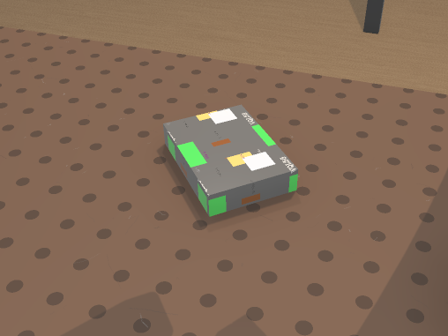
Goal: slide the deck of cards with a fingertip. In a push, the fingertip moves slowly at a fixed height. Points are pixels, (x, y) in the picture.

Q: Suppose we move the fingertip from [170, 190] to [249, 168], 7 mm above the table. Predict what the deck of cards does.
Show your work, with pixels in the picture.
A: In the picture, it goes mostly right.
The center of mass is at [226, 155].
The push's line passes below the center of mass.
Pushing right, below the center of mass, turns it counterclockwise.
Answer: It slides, and turns counterclockwise by about 35° (seen from above).
